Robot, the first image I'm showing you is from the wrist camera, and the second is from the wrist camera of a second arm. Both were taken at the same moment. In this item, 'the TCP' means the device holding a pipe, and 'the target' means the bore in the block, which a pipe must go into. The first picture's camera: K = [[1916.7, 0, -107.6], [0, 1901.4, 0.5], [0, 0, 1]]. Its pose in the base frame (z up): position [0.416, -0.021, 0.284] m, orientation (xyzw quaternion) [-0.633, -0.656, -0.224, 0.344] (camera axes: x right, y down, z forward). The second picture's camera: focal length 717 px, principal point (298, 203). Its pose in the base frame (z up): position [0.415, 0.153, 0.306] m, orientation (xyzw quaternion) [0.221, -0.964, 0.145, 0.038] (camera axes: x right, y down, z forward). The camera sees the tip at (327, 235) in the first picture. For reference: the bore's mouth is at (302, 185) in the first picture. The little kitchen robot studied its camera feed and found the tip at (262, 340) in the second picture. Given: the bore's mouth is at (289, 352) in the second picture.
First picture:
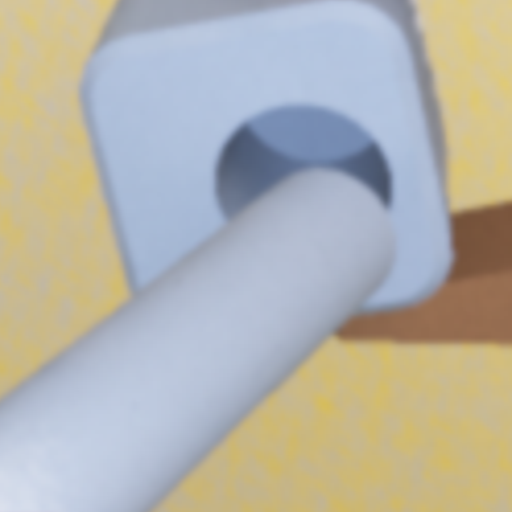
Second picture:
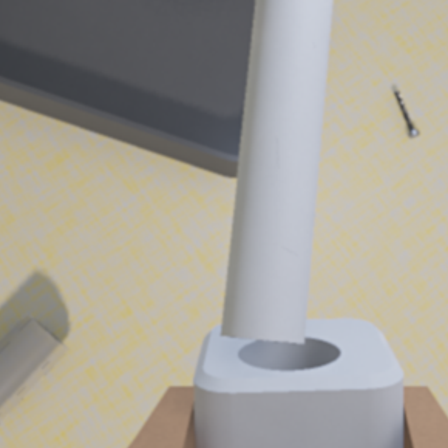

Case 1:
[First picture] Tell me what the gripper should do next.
Swing the pipe's back end 19.7° to the right, pivoting on its tip. Move the pipe 2.9 mm to the left and 3.6 mm toward the viewer. Then push it straight in.
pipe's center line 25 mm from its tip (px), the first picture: (213, 335)
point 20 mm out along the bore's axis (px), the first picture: (289, 276)
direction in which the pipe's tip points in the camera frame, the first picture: [0.56, -0.24, 0.79]
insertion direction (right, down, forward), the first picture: [0.25, -0.30, 0.92]
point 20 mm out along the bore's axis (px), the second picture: (287, 229)
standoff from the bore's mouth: 2.7 mm
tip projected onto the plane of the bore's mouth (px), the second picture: (262, 356)
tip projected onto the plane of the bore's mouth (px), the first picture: (328, 224)
